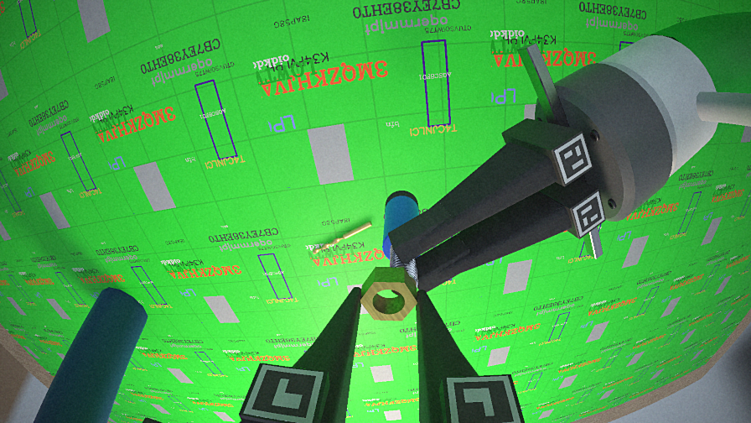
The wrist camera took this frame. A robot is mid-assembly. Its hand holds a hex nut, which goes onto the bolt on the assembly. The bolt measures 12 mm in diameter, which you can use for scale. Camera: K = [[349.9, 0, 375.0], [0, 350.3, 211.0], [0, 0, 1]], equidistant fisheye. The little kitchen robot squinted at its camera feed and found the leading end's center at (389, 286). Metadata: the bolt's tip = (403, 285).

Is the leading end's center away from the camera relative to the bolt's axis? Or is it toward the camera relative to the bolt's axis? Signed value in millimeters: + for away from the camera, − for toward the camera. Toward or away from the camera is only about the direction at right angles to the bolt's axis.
-0.1
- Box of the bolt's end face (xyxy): [389, 274, 417, 296]
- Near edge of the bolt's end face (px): (403, 274)
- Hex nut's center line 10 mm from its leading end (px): (388, 302)
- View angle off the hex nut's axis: 37 deg
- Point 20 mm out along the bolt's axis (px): (403, 319)
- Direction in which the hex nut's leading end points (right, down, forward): [0.06, -0.43, 0.90]
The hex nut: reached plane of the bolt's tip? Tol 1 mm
Yes
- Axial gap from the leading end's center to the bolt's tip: 0.4 mm
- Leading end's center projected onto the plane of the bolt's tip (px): (389, 285)
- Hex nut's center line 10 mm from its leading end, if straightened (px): (388, 302)
